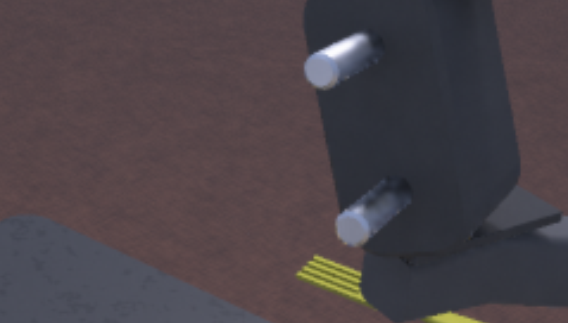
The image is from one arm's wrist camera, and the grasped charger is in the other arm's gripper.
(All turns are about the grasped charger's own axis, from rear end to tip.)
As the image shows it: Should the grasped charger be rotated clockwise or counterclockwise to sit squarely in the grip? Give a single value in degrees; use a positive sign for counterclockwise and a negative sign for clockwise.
-22.6
